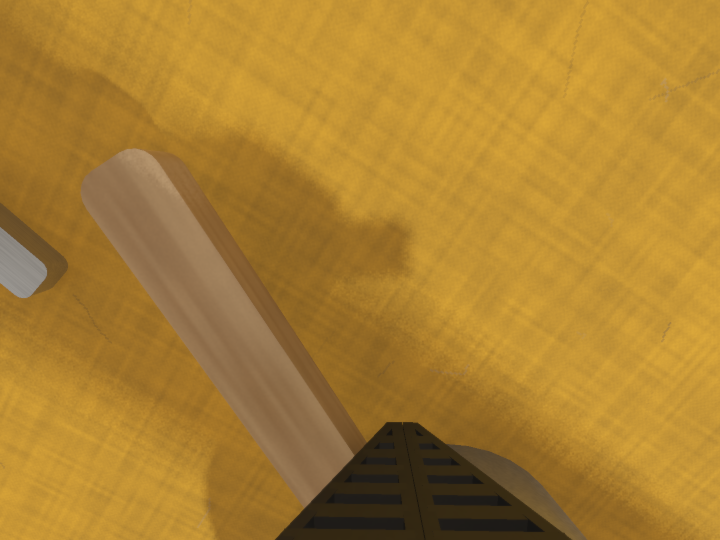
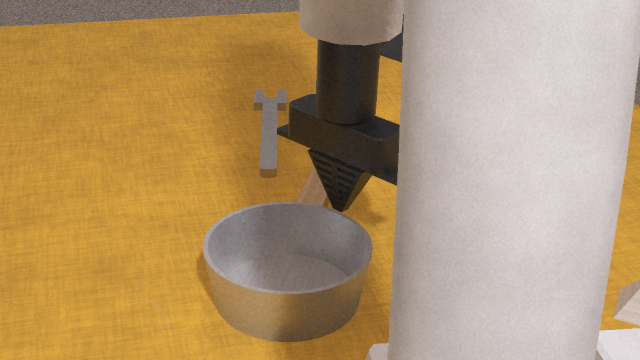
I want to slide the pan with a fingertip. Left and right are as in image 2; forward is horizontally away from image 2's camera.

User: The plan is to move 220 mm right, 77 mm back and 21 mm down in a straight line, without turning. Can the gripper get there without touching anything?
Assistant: No.
